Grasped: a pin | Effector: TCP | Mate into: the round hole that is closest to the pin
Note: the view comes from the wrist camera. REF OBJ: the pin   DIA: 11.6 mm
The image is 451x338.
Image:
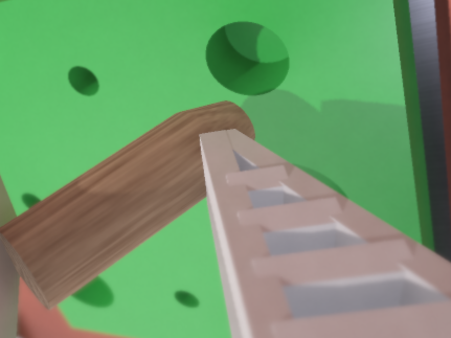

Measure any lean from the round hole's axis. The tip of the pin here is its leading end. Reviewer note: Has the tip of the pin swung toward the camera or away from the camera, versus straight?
The tip has swung 14.2° toward the camera.
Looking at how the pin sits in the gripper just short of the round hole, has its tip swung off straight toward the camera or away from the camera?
Its tip has swung 14.2° toward the camera.
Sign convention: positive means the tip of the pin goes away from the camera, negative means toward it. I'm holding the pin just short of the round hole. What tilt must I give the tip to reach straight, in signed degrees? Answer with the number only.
14.2
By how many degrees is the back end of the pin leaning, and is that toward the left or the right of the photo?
24.8°, toward the left.
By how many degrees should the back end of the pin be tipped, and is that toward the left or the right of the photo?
24.8°, toward the right.
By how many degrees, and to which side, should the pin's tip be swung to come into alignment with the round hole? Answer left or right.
24.8 degrees, left
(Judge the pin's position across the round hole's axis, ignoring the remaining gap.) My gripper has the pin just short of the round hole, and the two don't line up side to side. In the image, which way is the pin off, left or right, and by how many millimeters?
Right, 3 mm
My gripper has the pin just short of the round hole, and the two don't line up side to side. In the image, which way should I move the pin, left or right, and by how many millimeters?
Left, 3 mm
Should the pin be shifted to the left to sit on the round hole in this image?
Yes
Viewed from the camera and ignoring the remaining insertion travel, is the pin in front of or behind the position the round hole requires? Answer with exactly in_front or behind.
behind
